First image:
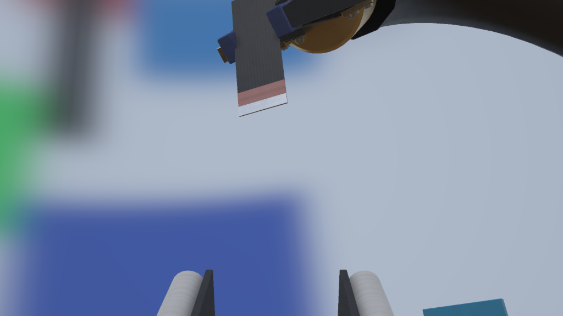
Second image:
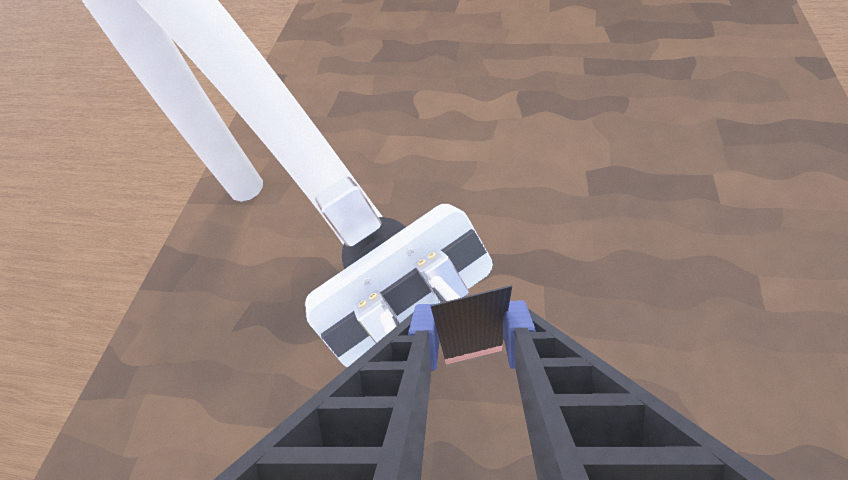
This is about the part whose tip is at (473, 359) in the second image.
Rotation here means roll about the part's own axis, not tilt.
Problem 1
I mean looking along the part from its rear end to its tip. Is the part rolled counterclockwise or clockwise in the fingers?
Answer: Counterclockwise
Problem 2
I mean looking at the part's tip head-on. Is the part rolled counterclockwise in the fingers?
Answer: No
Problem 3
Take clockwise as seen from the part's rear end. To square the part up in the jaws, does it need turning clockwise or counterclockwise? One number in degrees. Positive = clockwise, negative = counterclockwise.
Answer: 13
